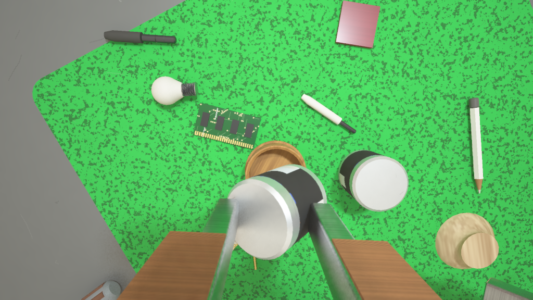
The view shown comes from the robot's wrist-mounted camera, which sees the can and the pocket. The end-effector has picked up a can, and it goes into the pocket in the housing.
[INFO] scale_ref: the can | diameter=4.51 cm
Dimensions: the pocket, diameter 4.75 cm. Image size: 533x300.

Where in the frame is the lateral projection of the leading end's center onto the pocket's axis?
(279, 193)

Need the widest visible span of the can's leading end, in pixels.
62 px

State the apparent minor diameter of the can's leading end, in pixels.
51 px

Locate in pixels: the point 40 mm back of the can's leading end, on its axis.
(263, 215)

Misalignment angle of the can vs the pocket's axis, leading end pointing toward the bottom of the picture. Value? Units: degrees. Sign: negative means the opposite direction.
-2.2

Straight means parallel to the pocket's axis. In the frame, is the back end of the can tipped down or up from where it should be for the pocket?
down

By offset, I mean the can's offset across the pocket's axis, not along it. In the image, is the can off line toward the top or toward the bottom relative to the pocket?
Toward the bottom

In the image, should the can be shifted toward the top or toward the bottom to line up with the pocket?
Toward the top

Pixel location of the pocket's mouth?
(276, 176)

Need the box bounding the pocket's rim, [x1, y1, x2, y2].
[249, 149, 303, 202]

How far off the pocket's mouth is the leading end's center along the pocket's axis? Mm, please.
Can't tell exactly when looking along the axis: probably 42 to 68 mm. A side view would settle it.

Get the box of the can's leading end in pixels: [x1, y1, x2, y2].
[271, 166, 324, 225]

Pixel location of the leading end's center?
(296, 196)

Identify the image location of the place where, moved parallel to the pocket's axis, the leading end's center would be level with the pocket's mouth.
(289, 178)

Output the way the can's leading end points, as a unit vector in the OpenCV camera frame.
[0.56, -0.14, 0.82]

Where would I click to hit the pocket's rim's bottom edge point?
(276, 203)

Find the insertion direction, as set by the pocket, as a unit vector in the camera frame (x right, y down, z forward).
[0.00, -0.12, 0.99]

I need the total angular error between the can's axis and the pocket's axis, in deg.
34.1°
